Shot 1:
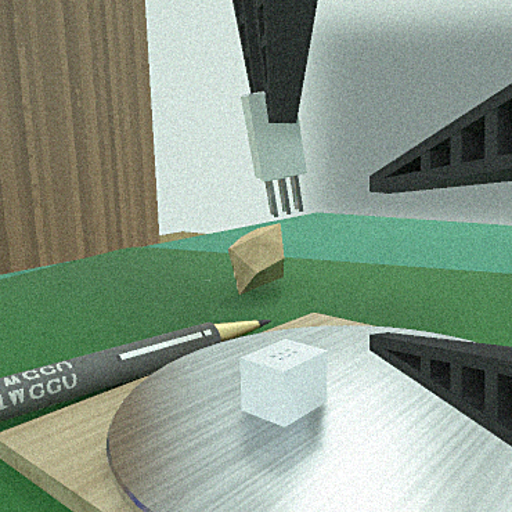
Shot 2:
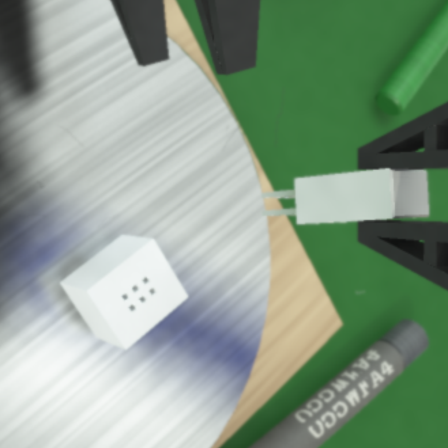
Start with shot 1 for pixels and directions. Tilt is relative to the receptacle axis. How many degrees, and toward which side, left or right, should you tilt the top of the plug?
8 degrees, right

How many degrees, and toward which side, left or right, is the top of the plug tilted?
8 degrees, left

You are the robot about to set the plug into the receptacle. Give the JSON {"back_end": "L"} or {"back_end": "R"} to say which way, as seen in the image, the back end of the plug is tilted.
{"back_end": "L"}

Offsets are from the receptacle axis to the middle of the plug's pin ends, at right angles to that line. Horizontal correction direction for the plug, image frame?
left

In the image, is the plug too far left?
No

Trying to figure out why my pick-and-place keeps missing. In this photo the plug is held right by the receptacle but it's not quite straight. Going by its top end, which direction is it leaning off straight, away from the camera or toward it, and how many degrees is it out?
Toward the camera, 7°

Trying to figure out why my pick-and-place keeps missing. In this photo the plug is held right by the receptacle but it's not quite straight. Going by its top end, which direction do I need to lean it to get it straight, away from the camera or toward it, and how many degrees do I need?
Away from the camera, 7°

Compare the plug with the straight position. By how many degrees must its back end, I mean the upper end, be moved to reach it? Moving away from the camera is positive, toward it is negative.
+7°

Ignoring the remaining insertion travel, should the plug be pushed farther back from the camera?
Yes.
